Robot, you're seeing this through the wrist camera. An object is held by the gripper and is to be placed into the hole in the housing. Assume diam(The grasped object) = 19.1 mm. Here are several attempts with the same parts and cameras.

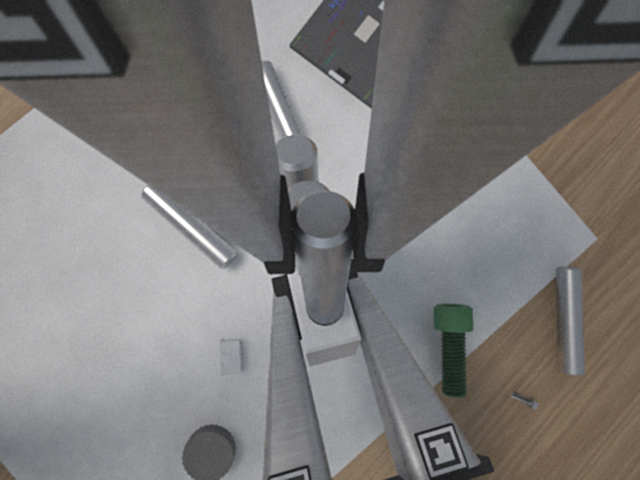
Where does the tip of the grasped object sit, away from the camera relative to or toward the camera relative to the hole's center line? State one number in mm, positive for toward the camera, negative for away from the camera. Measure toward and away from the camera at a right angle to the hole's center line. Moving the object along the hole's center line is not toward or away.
0.0
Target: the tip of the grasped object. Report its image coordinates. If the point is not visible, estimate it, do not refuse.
[325, 306]
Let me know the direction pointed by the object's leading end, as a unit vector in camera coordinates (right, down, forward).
[0.02, 0.44, 0.90]

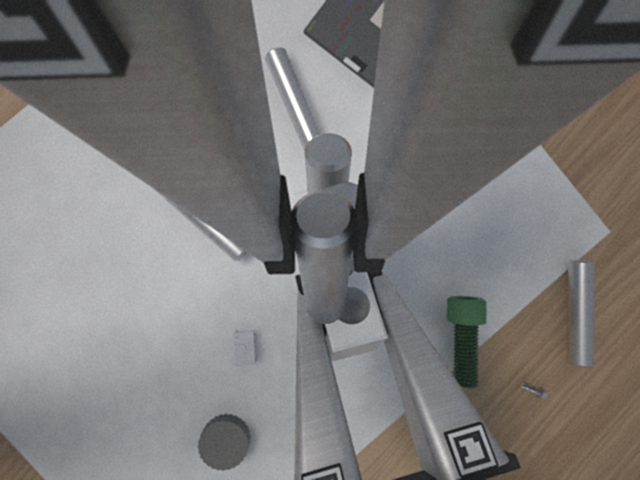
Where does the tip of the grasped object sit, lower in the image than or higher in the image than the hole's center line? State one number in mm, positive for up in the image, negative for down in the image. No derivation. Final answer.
-0.6
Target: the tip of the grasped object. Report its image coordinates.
[325, 306]
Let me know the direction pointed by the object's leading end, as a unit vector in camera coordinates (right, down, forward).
[0.02, 0.44, 0.90]

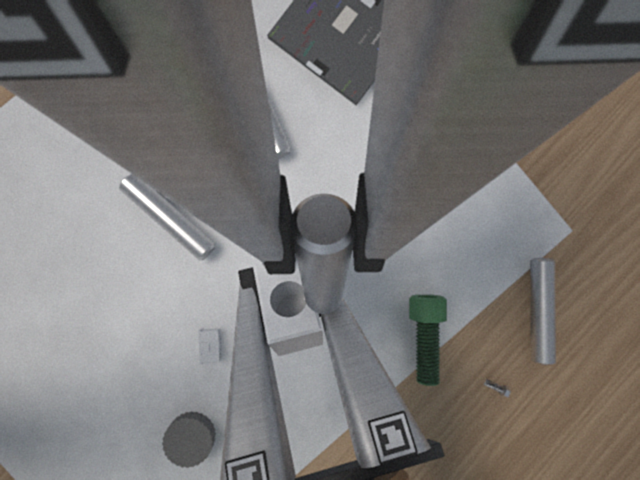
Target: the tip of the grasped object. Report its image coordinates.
[323, 295]
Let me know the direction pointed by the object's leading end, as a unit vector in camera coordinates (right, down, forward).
[0.01, 0.37, 0.93]

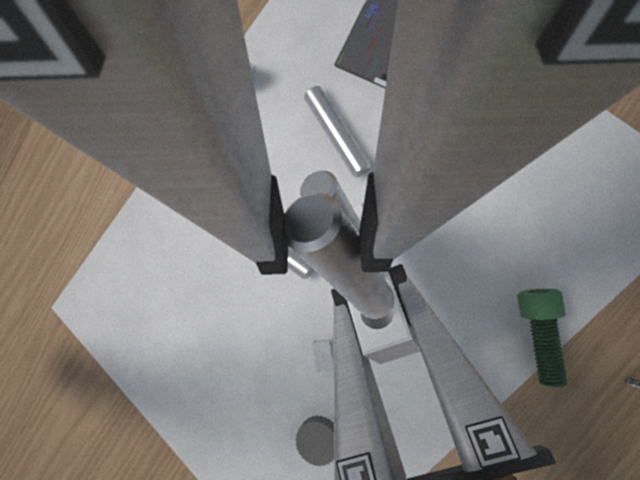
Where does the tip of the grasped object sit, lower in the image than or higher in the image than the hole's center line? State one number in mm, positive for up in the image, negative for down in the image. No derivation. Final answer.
-0.8
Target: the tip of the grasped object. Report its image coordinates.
[375, 300]
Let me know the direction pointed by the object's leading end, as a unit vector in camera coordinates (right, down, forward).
[0.34, 0.40, 0.85]

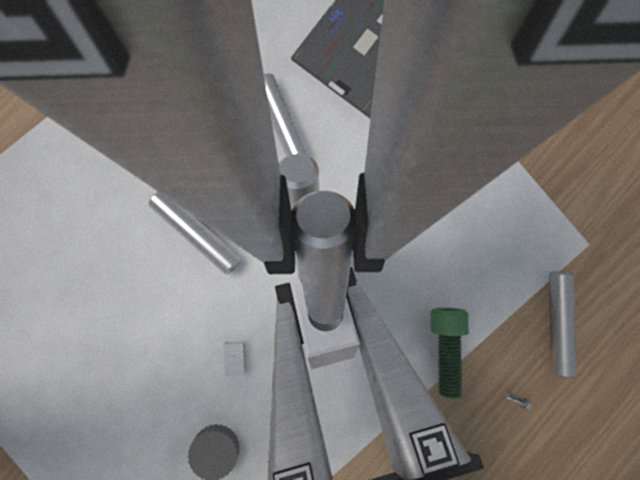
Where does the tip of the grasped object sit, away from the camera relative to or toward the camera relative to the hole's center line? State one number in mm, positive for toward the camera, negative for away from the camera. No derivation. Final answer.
0.0
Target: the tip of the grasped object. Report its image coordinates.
[325, 306]
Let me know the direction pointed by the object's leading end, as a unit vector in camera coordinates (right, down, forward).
[0.02, 0.44, 0.90]

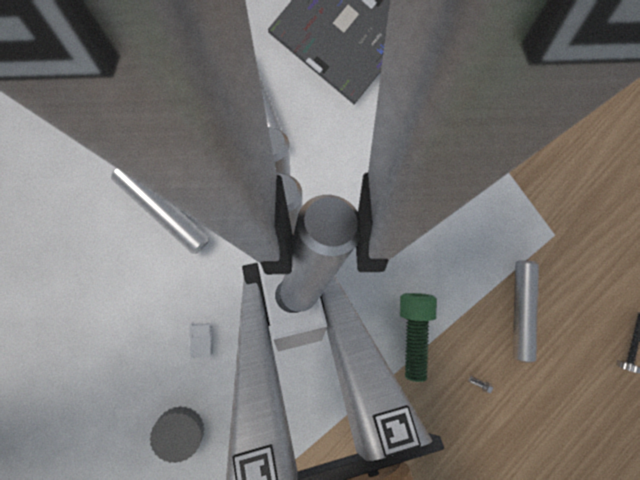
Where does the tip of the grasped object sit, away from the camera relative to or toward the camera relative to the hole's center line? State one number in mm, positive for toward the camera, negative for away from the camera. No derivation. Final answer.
+1.1
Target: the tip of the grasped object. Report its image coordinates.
[299, 293]
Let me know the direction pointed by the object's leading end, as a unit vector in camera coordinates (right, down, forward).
[-0.15, 0.36, 0.92]

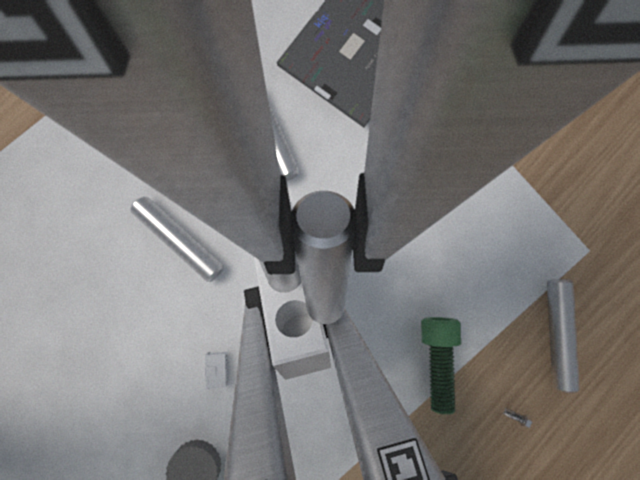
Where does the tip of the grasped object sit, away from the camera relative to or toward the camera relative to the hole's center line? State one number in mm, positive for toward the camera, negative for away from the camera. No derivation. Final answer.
-1.5
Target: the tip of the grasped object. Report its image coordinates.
[325, 306]
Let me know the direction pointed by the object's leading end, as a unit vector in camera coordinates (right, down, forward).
[0.02, 0.44, 0.90]

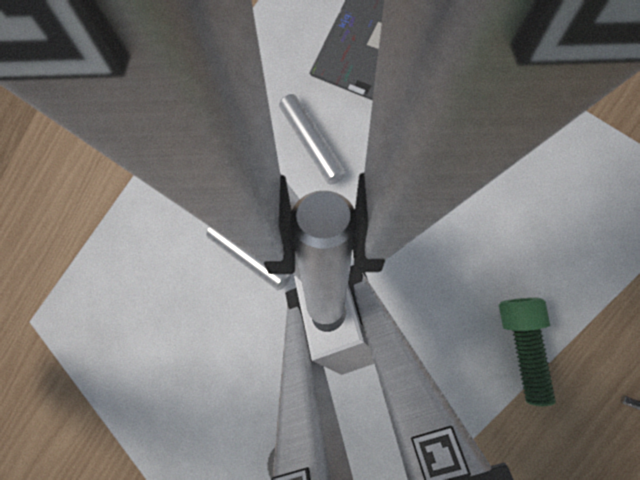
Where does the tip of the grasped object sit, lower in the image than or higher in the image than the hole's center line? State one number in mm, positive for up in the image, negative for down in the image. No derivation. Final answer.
+1.3
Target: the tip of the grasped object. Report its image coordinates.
[325, 306]
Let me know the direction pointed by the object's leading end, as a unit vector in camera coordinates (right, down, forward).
[0.02, 0.44, 0.90]
